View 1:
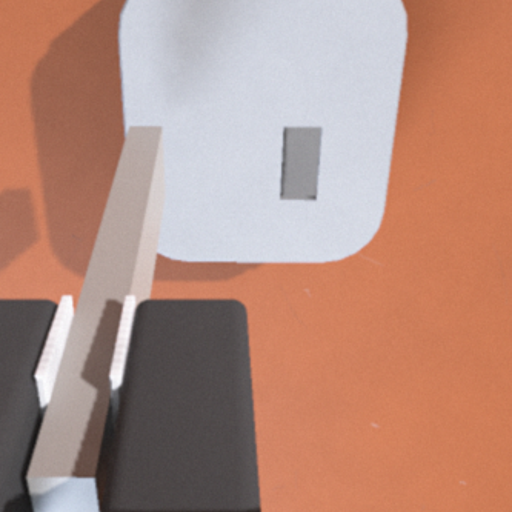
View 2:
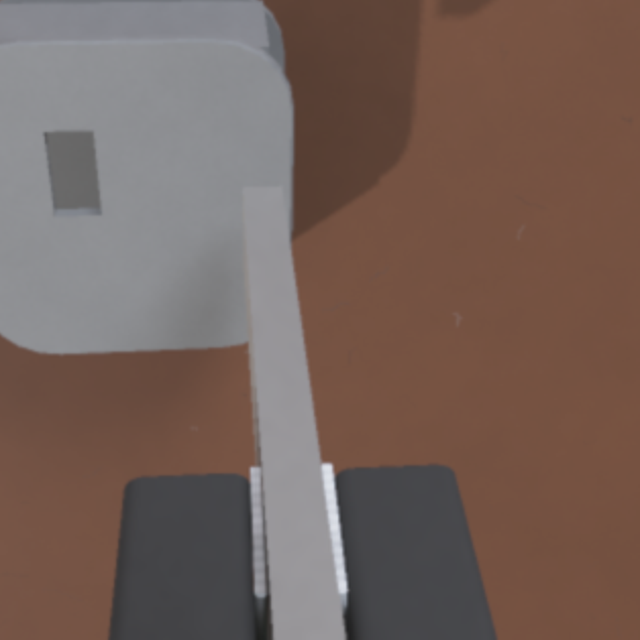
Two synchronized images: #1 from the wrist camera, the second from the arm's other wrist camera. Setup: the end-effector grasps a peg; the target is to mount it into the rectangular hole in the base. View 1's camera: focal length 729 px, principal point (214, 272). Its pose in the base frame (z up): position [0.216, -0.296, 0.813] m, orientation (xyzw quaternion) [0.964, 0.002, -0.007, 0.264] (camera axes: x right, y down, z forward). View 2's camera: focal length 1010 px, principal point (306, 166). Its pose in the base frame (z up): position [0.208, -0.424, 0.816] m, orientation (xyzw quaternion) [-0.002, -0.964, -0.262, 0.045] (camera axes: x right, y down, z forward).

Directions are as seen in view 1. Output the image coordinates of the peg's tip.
(147, 162)
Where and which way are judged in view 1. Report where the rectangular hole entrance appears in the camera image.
(300, 164)
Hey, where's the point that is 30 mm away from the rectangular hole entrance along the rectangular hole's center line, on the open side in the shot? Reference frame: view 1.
(317, 241)
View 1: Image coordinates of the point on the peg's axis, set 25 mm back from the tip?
(131, 236)
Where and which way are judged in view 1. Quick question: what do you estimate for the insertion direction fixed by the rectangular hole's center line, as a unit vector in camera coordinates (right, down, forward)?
[0.01, -0.51, 0.86]
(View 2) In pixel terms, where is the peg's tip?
(262, 226)
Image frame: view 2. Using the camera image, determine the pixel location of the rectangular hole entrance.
(73, 174)
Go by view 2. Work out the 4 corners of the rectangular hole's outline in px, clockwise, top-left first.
(43, 131), (93, 130), (101, 215), (54, 216)
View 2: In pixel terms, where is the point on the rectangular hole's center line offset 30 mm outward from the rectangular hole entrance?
(46, 301)
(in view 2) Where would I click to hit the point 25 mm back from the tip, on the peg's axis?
(272, 332)
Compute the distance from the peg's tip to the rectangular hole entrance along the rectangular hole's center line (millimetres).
9.2
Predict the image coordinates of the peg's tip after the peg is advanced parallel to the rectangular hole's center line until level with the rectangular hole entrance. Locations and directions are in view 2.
(259, 192)
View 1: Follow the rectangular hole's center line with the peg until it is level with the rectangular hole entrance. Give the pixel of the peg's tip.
(152, 142)
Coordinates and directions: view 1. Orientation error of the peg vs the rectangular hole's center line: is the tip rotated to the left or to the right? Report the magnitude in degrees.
0°
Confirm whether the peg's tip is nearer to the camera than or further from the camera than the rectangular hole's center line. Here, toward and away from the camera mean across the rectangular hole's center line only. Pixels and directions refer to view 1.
Nearer
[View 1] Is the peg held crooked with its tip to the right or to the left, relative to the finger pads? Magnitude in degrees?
1° right
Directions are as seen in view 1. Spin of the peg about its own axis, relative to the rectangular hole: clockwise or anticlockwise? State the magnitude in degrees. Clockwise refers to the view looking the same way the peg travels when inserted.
0°
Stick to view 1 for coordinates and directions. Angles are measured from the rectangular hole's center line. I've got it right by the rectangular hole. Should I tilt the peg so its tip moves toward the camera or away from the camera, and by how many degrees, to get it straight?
Tip away from the camera, 3°
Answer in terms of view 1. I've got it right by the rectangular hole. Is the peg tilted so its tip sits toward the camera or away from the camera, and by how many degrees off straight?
Tip toward the camera, 3°
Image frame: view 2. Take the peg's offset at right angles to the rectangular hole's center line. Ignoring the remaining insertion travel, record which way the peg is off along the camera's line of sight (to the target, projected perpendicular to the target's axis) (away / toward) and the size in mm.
Away, 1.4 mm
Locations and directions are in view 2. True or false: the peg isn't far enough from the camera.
False
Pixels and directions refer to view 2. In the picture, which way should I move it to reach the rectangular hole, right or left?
left
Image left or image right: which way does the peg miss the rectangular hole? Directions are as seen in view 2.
Image right
